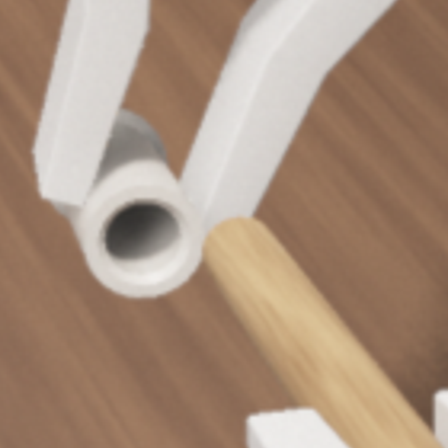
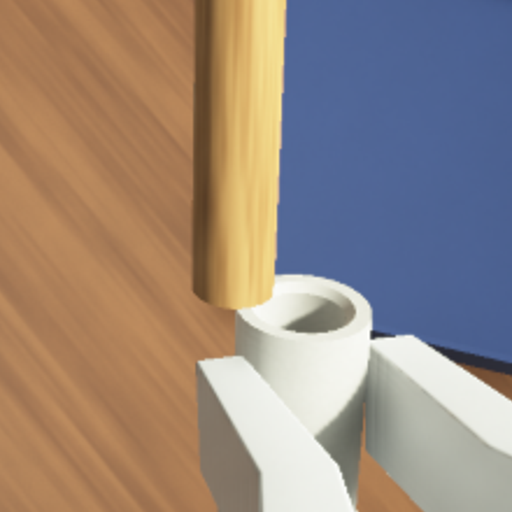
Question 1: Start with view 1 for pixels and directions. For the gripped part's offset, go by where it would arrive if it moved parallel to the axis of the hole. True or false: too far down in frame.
False
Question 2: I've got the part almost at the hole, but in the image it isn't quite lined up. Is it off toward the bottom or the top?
top
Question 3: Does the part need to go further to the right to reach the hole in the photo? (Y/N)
N
